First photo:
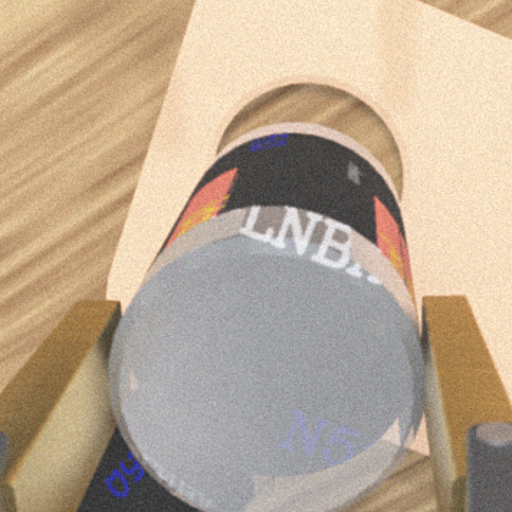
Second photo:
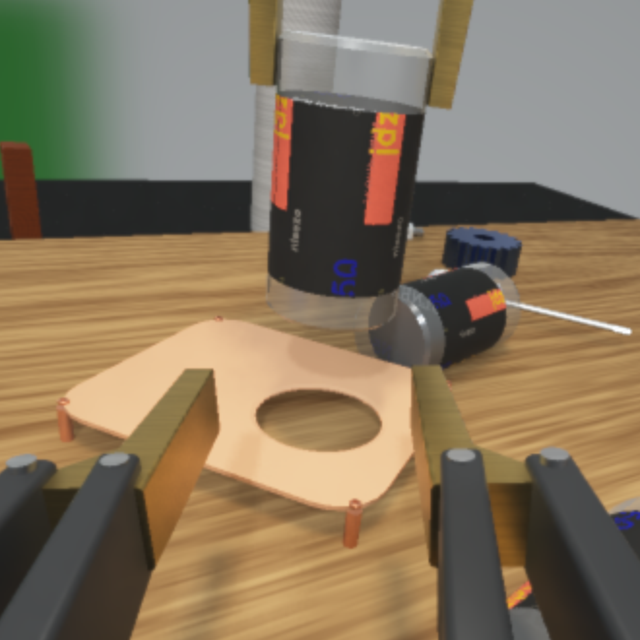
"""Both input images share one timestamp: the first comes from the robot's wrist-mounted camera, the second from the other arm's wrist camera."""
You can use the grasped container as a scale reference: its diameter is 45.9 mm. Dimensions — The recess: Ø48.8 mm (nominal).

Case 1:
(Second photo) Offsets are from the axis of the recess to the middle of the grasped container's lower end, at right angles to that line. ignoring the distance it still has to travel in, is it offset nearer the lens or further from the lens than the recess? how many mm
nearer the lens, 0.6 mm
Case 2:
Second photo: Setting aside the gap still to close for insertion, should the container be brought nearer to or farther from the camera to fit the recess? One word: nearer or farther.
farther
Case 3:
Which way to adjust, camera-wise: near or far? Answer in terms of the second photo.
Far.
